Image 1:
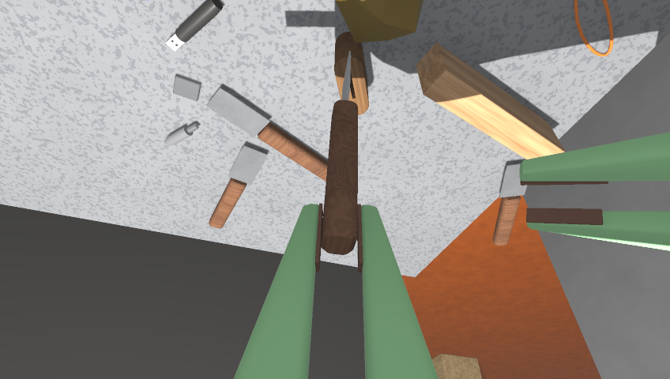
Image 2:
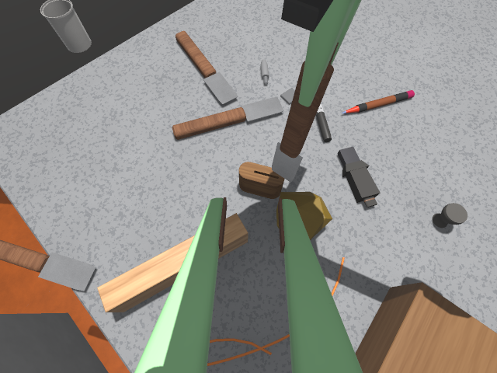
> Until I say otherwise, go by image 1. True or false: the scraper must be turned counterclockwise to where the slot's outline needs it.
True
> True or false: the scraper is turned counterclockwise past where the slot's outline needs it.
False
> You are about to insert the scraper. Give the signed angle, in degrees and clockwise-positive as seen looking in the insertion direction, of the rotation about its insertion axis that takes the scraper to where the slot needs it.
-20°
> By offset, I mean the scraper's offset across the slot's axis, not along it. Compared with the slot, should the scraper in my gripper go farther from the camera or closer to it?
It should go farther from the camera.
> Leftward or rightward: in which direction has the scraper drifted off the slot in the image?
Leftward
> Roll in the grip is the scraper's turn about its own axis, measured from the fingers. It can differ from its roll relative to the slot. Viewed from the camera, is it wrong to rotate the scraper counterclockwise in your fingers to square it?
No
